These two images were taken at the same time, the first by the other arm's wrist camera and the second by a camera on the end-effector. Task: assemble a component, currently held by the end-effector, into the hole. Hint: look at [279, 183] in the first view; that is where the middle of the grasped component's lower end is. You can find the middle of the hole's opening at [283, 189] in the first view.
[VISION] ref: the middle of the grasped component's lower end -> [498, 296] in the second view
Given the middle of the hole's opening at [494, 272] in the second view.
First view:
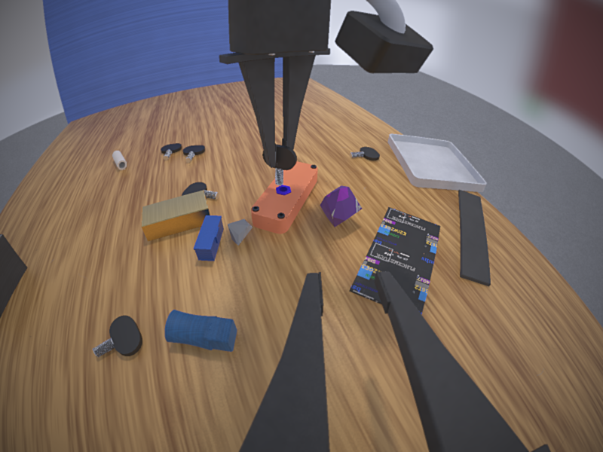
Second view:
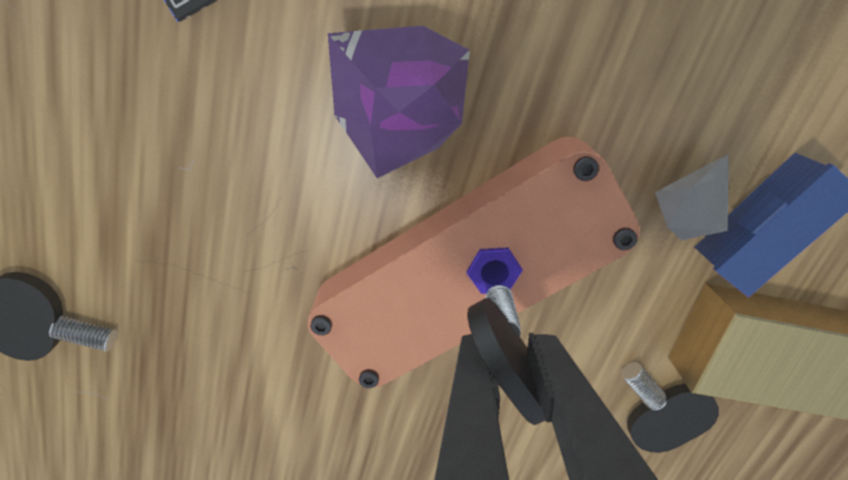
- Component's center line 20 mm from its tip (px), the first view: [279, 165]
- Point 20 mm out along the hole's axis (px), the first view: [283, 171]
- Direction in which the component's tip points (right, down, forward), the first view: [-0.06, 0.75, 0.66]
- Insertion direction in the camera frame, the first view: [-0.04, 0.74, 0.67]
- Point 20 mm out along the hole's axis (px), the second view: [504, 310]
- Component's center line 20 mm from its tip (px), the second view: [507, 337]
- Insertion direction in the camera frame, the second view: [0.00, -0.42, 0.91]
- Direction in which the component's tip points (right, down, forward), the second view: [0.03, -0.42, 0.91]
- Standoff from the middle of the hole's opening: 3.9 mm
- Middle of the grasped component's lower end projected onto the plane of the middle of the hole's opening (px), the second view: [497, 289]
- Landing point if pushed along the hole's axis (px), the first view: [279, 186]

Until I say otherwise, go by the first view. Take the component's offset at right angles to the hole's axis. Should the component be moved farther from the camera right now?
No

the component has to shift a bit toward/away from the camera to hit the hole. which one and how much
toward, 4.3 mm

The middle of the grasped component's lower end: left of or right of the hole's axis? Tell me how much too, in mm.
3.9 mm left

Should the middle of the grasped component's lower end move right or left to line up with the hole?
Right
